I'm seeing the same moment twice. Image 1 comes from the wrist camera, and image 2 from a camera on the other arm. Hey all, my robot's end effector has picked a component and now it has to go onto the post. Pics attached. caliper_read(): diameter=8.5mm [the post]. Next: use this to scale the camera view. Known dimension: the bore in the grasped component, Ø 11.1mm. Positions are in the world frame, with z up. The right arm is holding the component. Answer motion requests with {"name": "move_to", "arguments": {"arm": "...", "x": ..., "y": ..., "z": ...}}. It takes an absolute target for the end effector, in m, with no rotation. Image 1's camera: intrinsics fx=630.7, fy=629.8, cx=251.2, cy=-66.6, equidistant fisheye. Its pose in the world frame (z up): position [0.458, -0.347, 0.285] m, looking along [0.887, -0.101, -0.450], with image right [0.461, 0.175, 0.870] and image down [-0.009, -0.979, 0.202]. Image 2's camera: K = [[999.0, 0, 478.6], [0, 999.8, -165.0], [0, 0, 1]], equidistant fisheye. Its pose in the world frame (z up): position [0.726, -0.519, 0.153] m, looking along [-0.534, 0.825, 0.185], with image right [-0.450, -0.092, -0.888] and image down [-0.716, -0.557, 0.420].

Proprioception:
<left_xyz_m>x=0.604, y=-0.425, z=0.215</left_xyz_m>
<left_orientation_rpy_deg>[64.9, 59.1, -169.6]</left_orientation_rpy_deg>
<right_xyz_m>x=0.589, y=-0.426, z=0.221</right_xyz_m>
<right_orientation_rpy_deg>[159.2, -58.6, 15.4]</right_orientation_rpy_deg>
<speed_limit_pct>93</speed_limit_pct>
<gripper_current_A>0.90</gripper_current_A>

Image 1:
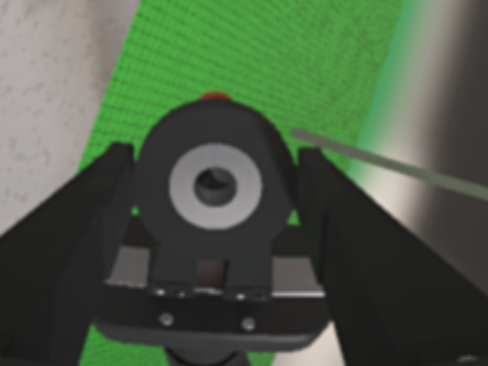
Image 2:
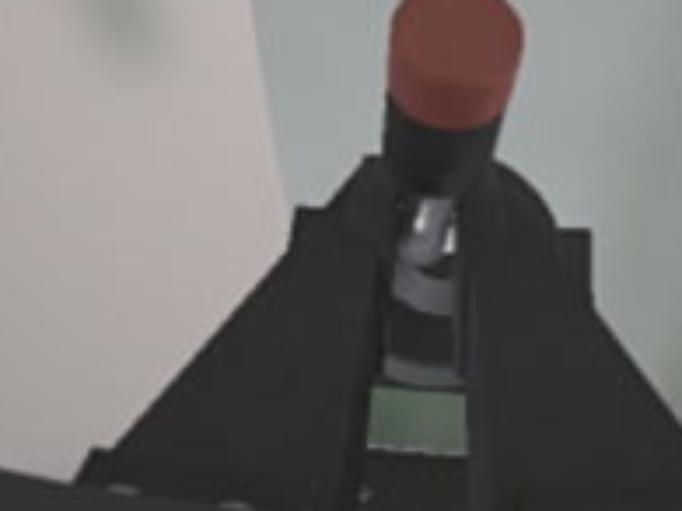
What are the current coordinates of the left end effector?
x=0.604, y=-0.425, z=0.215
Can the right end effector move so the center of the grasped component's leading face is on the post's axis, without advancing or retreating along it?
{"name": "move_to", "arguments": {"arm": "right", "x": 0.591, "y": -0.425, "z": 0.224}}
